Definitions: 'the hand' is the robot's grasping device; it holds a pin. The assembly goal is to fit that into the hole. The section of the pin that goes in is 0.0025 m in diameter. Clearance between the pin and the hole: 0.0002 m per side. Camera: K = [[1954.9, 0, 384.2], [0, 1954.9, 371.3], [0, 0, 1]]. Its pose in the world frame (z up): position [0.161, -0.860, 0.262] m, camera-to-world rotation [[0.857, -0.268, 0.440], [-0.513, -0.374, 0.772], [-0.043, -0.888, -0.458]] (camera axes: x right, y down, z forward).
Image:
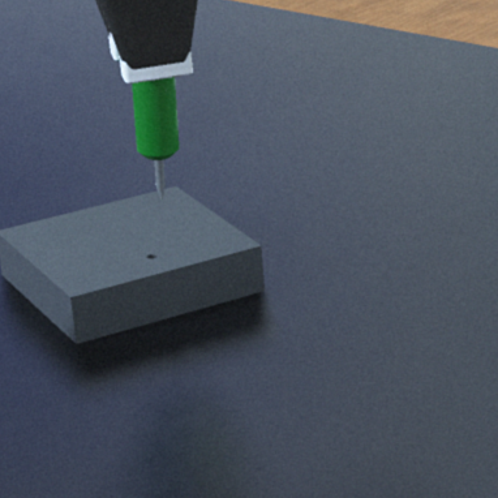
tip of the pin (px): (161, 199)
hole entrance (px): (151, 256)
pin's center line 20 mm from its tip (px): (156, 129)
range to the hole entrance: 52.7 cm
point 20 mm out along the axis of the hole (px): (144, 186)
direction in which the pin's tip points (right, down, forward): [0.01, 0.88, 0.47]
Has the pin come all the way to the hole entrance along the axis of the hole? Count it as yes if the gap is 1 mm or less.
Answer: no
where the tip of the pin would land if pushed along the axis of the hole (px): (166, 243)
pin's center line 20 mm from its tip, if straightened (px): (154, 128)
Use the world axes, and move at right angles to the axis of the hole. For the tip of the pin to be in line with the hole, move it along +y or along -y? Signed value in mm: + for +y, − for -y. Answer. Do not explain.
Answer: -5.4
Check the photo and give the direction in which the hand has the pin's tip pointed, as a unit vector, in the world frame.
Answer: [-0.02, 0.03, -1.00]
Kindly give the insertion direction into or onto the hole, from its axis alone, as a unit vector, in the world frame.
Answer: [0.00, 0.00, -1.00]
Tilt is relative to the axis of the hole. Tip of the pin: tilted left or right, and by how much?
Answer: Left by 2°
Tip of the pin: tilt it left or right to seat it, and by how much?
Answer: Right by 2°
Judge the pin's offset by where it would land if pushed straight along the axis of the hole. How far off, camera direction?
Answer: 7.6 mm too far from the camera.
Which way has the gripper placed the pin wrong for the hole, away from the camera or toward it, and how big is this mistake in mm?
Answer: Away from the camera, 7.6 mm.
